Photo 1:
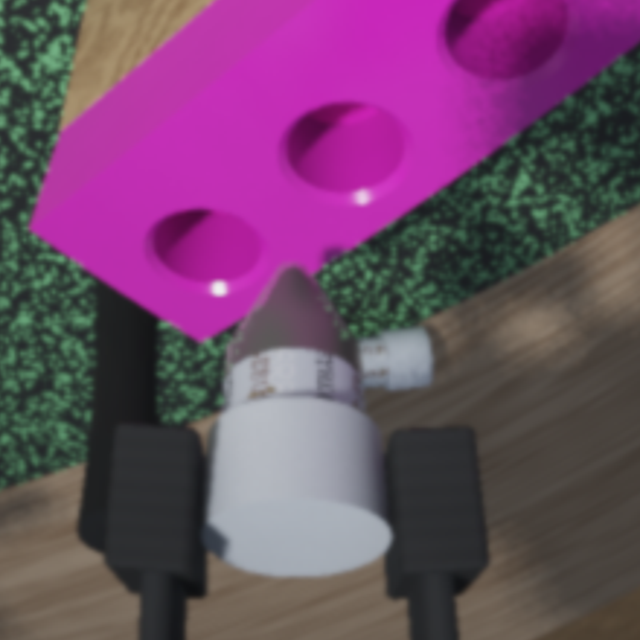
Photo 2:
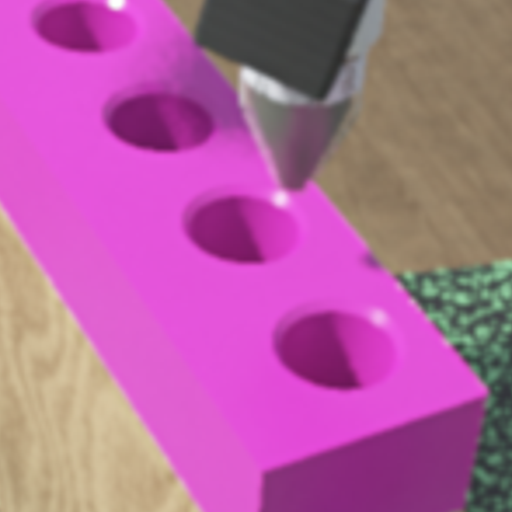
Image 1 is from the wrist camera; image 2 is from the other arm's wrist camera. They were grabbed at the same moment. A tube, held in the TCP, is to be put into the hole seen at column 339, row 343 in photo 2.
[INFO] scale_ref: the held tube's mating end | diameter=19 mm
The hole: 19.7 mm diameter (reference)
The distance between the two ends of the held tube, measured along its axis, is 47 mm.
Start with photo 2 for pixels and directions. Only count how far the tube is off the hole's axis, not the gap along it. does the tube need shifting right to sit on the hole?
yes
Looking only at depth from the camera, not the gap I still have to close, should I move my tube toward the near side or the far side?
Toward the near side.
